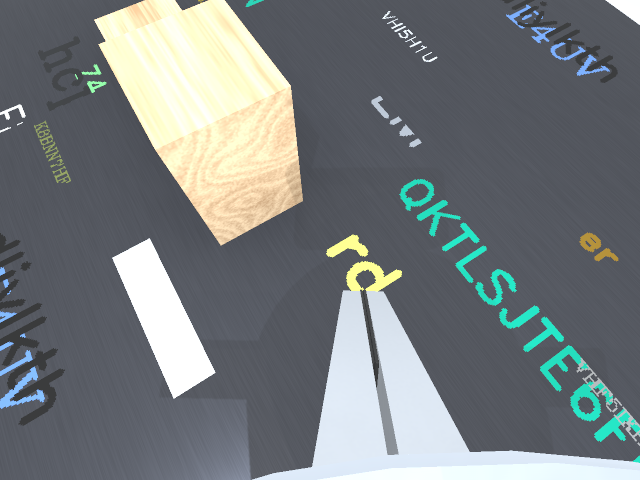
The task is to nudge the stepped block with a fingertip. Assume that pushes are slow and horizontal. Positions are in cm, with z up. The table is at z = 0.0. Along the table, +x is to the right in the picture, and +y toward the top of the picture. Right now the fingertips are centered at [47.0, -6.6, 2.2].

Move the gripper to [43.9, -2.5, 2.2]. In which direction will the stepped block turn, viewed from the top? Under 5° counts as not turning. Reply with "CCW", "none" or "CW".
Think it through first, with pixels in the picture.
The push goes from [361, 305] to [255, 175].
In the picture, it goes mostly up.
The center of mass is at [201, 112].
The push's line passes through the center of mass.
Pushing up, through the center of mass, slides it with almost no turn.
Answer: none

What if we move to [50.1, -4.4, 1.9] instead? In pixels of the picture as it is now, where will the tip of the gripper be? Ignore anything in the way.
[460, 233]

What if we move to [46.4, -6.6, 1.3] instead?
[335, 312]

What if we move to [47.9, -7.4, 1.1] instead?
[386, 338]

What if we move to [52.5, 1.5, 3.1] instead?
[518, 55]

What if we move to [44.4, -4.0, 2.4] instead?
[270, 216]
